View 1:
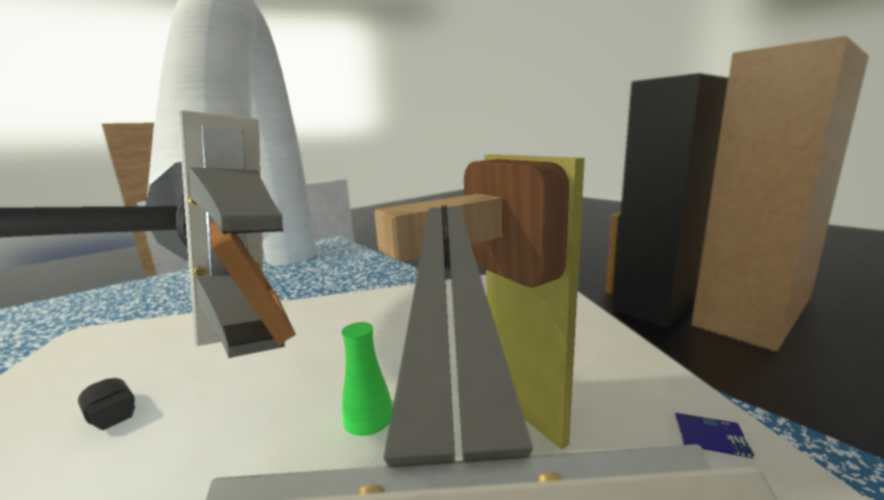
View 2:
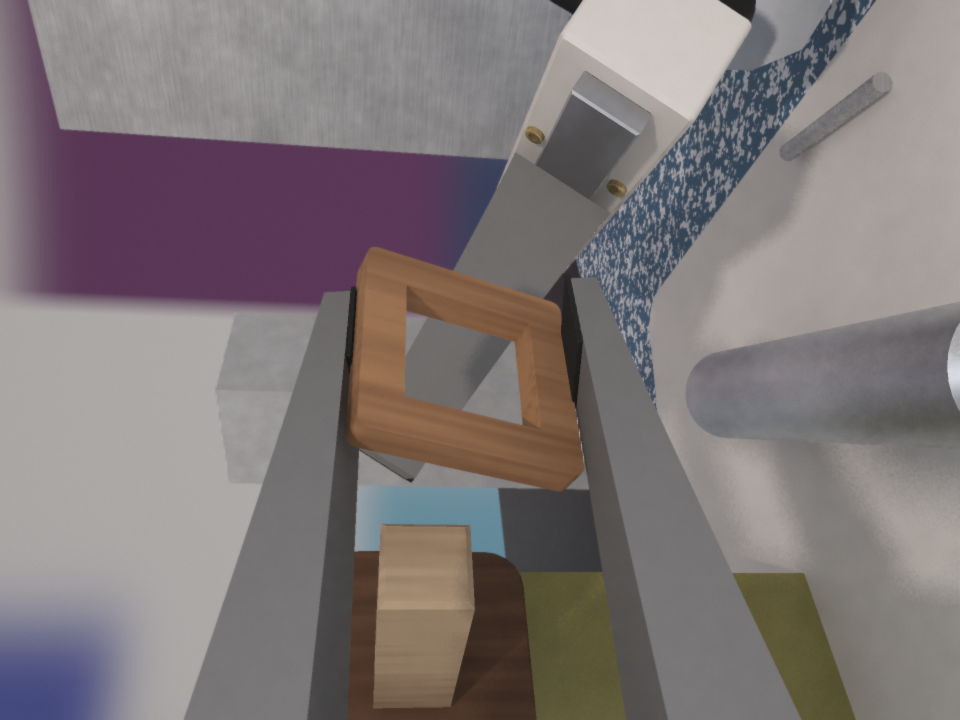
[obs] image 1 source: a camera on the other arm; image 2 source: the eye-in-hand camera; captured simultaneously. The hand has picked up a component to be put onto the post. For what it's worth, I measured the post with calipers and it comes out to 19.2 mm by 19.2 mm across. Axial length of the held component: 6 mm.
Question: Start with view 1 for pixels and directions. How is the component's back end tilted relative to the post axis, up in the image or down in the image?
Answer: down
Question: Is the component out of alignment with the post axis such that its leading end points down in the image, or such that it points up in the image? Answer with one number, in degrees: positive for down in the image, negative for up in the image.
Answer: -18
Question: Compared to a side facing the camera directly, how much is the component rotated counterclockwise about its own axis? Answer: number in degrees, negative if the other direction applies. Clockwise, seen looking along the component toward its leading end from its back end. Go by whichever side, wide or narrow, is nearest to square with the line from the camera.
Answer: -18
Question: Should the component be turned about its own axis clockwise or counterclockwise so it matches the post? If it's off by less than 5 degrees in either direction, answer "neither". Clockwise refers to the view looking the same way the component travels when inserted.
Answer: neither
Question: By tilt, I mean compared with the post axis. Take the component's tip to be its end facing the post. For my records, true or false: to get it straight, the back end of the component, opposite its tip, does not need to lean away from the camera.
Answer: True
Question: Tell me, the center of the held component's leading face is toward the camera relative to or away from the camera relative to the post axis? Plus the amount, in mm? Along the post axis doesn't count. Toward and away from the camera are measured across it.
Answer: toward, 6.9 mm
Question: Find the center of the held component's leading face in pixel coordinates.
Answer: x=259, y=272
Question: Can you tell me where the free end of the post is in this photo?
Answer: x=384, y=235
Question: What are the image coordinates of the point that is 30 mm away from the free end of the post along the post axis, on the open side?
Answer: x=311, y=249
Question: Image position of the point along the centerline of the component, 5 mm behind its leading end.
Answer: x=244, y=280
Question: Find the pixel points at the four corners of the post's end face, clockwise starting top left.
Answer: x=374, y=213, x=391, y=219, x=395, y=259, x=378, y=249
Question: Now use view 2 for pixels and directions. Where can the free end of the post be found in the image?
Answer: x=426, y=562
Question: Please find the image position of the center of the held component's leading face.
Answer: x=458, y=376
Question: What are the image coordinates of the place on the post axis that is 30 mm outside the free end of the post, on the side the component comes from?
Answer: x=437, y=481
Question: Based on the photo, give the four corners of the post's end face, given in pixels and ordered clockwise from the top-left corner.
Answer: x=386, y=526, x=465, y=526, x=469, y=600, x=384, y=600
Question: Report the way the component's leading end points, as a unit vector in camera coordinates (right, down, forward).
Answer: [-0.43, 0.60, 0.68]
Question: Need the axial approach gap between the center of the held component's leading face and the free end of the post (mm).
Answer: 49.6 mm
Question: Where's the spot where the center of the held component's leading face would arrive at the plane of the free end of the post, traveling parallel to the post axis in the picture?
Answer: x=435, y=529
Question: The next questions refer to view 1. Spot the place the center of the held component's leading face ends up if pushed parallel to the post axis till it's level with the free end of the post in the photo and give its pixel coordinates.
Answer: x=393, y=244
